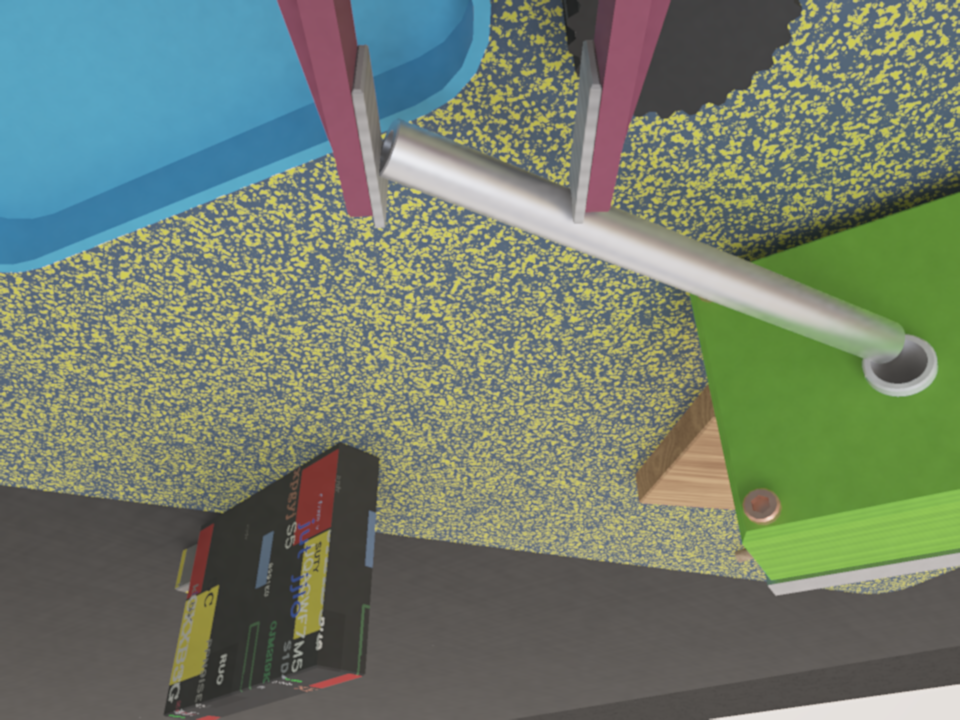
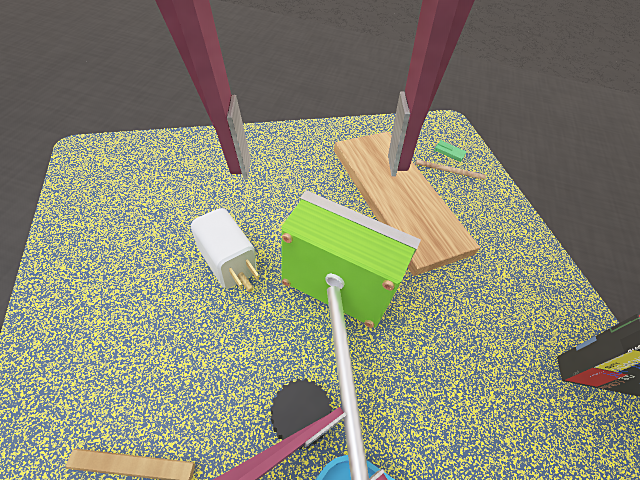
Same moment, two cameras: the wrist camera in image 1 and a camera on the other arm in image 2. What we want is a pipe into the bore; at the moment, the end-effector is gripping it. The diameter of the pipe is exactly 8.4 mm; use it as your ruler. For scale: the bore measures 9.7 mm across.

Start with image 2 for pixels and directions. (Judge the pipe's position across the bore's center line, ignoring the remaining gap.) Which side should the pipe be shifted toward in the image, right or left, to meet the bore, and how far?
Left, 1.6 mm
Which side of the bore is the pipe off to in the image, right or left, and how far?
Right, 1.6 mm
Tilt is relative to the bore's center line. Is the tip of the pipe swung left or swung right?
It's swung left.
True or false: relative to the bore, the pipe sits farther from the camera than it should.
True
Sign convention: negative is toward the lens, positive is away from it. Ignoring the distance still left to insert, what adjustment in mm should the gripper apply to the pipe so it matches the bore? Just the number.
-3.2
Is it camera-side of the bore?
No.
